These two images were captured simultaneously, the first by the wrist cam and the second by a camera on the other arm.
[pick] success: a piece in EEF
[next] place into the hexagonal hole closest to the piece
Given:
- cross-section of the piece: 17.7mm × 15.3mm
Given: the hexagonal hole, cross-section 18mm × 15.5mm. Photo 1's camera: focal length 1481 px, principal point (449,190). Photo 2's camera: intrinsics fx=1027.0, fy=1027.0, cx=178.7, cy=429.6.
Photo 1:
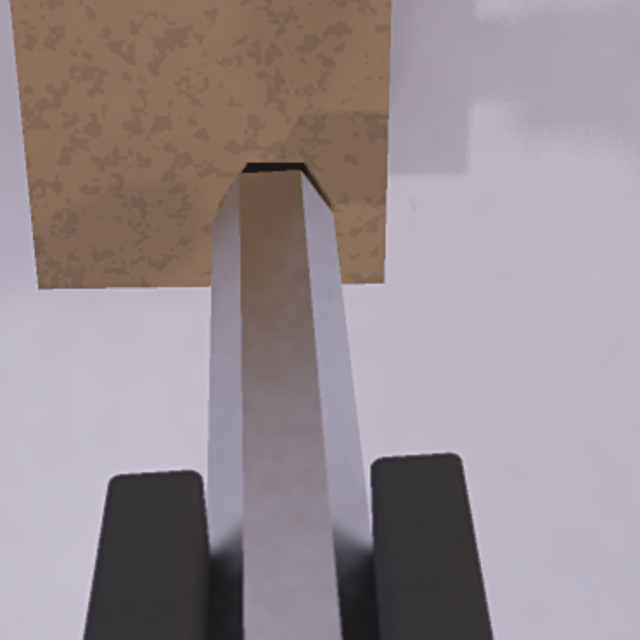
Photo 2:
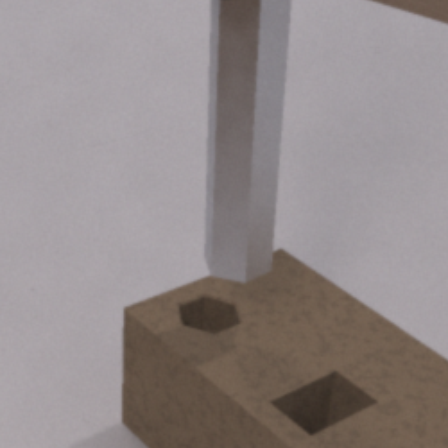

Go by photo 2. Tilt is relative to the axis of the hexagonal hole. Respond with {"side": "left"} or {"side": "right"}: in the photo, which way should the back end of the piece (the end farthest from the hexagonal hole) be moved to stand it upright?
{"side": "right"}

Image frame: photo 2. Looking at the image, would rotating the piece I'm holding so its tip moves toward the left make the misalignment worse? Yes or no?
No

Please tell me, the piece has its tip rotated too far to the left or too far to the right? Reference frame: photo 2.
Too far to the right.

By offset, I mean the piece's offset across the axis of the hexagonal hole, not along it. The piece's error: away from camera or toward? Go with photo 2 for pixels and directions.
Toward the camera.

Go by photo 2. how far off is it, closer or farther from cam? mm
closer, 6.3 mm

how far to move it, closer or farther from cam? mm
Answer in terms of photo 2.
farther, 6.3 mm

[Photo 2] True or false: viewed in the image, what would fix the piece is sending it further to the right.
False

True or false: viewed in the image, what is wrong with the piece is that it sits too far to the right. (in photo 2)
True

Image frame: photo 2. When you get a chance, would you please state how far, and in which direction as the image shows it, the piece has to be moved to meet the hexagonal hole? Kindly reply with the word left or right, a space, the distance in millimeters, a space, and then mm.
left 6.1 mm

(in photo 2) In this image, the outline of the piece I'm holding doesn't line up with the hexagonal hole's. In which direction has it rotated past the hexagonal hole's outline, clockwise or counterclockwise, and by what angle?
Counterclockwise, 3°.

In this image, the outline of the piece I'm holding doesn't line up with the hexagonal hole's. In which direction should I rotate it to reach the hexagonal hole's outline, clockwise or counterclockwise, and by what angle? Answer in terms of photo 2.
Clockwise, 3°.

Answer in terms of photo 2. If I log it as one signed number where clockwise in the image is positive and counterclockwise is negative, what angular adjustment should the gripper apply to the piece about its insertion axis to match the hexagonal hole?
3°
